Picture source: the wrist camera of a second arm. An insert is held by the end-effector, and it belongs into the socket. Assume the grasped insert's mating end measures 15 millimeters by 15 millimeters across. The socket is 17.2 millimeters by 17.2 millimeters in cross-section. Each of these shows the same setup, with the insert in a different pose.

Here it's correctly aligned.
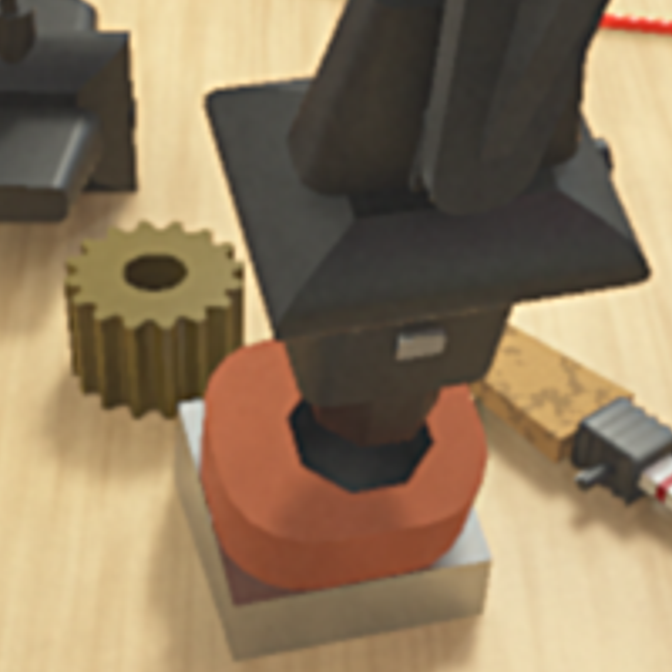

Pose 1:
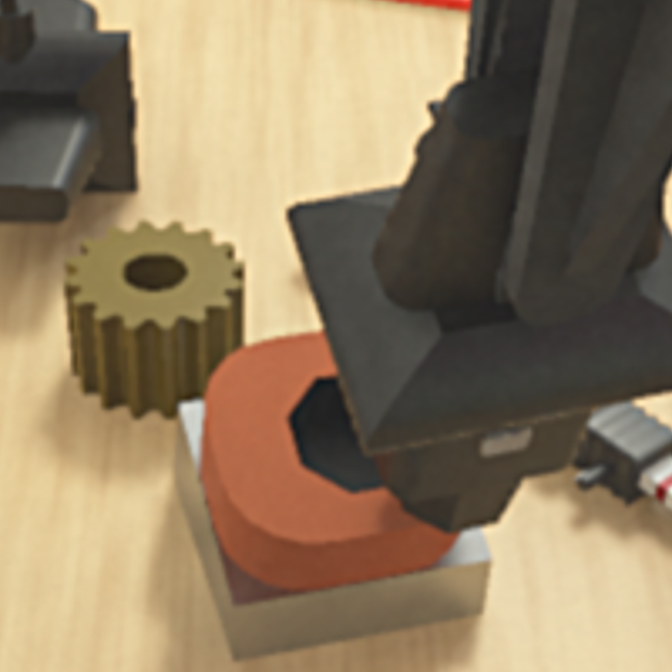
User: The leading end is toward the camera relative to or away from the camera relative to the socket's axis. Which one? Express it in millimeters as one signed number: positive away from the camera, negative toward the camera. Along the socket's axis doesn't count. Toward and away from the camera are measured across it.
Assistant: -5
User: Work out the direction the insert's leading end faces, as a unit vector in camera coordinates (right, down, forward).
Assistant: [-0.04, 0.45, 0.89]

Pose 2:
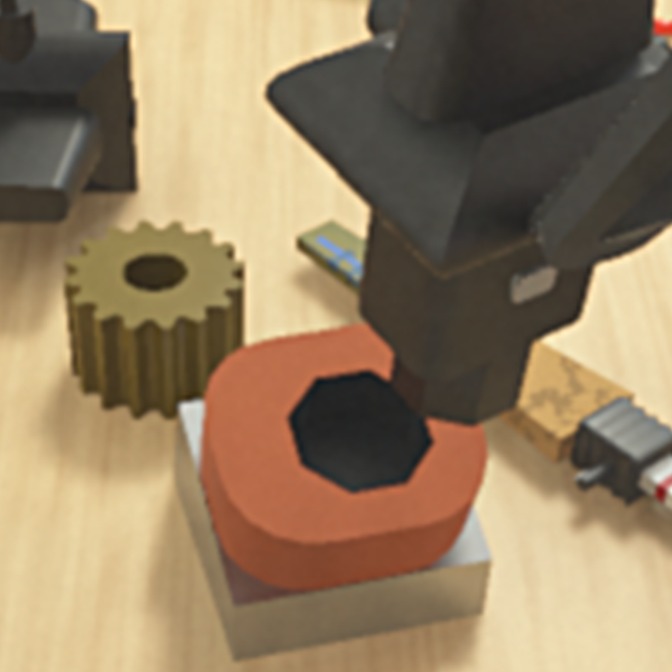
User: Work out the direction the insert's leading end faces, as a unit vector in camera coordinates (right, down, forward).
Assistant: [-0.04, 0.60, 0.80]

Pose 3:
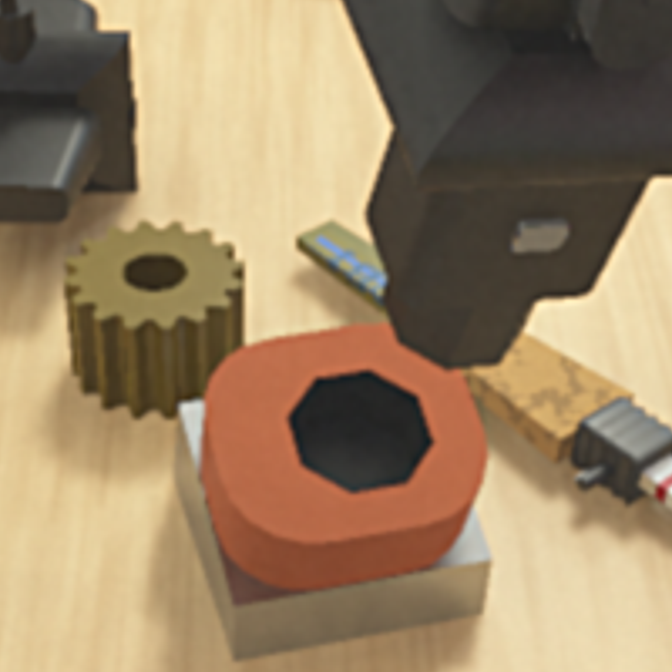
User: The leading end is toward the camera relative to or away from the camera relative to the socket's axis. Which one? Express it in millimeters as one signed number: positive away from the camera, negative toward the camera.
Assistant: 0
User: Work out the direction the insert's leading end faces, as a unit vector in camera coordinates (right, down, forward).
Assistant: [-0.18, 0.52, 0.83]

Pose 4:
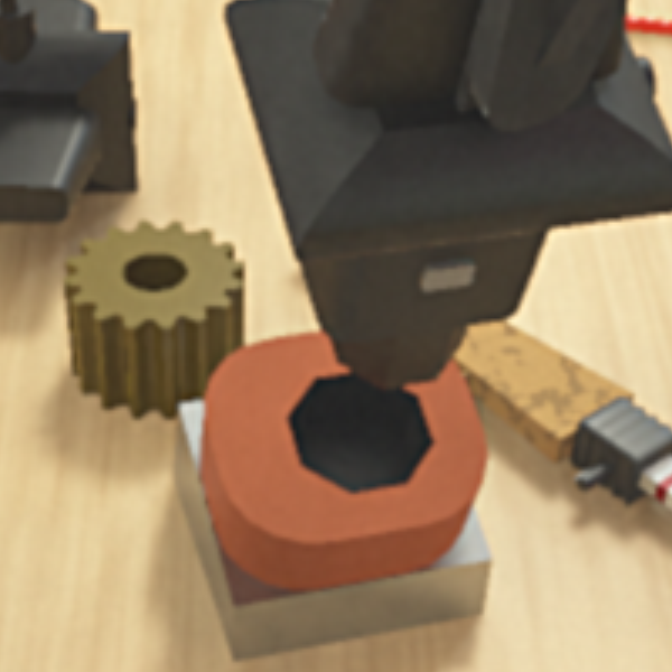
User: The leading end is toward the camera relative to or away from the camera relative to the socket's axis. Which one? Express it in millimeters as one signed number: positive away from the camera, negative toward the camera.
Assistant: 1
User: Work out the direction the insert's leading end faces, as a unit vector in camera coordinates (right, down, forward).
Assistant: [-0.09, 0.44, 0.89]

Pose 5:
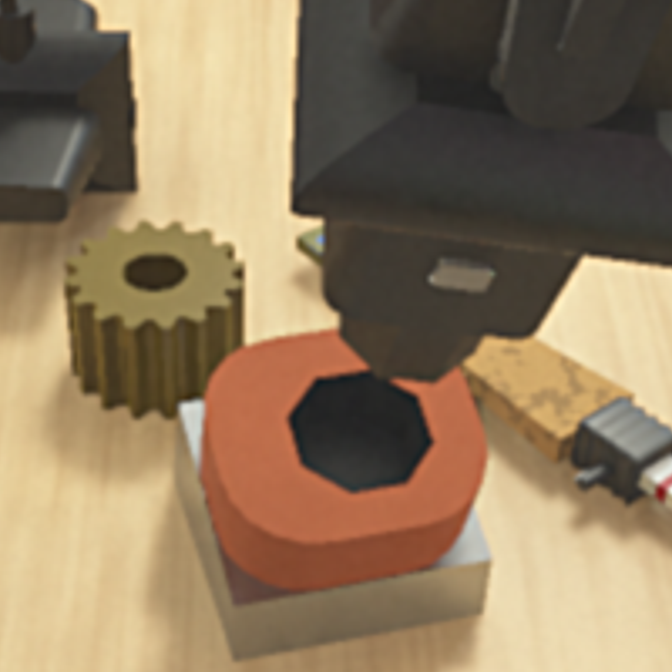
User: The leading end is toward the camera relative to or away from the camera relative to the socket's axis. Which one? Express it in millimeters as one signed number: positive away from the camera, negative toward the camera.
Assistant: -4
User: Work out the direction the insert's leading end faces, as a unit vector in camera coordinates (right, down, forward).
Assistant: [-0.17, 0.39, 0.91]

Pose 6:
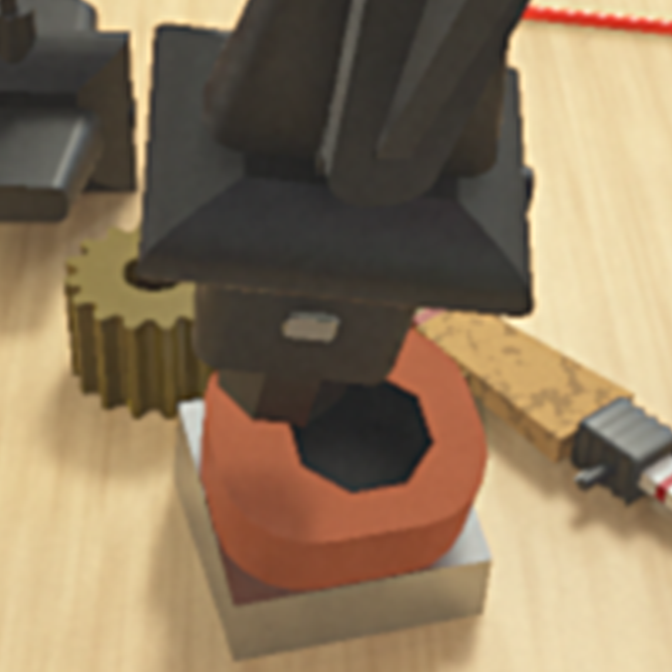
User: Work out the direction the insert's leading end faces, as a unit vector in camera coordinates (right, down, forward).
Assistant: [-0.15, 0.42, 0.89]
